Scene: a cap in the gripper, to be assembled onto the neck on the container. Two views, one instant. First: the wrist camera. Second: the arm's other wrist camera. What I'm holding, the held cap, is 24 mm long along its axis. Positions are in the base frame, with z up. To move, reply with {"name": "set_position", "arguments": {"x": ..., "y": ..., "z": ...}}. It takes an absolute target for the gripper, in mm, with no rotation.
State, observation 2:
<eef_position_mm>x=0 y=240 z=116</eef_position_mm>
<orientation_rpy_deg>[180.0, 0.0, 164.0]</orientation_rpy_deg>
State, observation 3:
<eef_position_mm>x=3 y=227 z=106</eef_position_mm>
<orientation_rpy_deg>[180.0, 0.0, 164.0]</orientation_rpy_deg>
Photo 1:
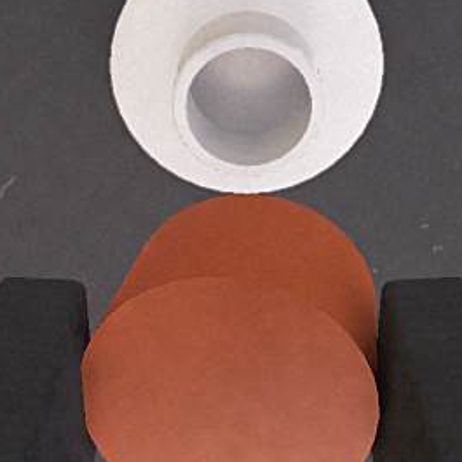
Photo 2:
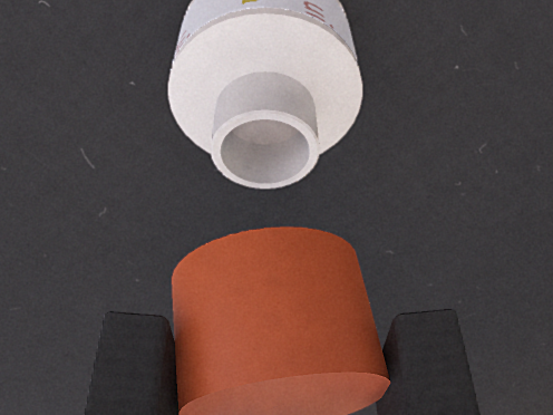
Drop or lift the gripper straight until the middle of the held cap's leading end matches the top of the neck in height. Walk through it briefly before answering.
Now at x=3 y=227 z=106
Move by x=0 y=0 z=-43
x: 3 + 0 = 3
y: 227 + 0 = 227
z: 106 - 43 = 63
Final answer: {"name": "set_position", "arguments": {"x": 3, "y": 227, "z": 63}}
